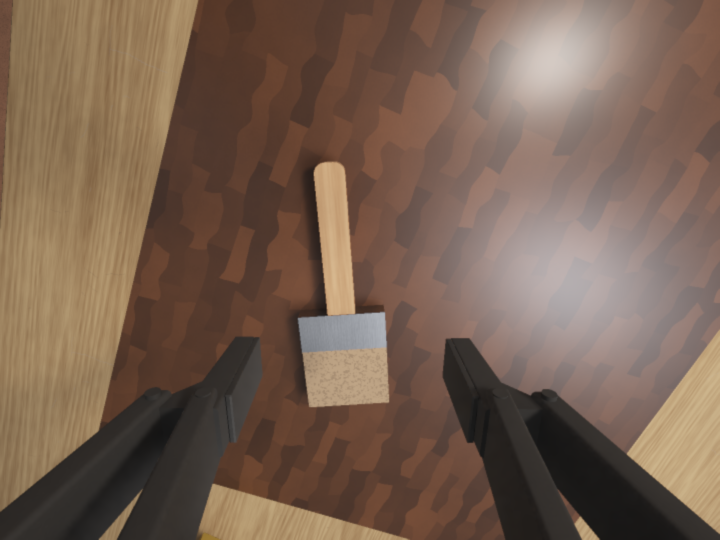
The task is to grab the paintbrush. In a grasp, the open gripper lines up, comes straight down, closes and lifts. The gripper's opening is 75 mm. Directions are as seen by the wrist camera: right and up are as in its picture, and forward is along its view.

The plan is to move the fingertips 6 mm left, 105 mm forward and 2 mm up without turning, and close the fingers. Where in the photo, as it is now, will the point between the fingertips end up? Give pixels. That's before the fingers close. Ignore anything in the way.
(347, 320)

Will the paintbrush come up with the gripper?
Yes.

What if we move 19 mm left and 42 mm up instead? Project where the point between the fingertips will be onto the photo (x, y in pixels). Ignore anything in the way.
(306, 255)

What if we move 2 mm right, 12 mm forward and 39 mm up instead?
(357, 263)

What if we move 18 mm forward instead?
(353, 348)

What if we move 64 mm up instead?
(352, 201)

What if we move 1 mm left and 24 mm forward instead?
(352, 345)

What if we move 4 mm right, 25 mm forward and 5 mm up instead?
(363, 334)

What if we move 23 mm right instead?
(409, 357)

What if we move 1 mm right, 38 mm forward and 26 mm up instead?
(356, 289)
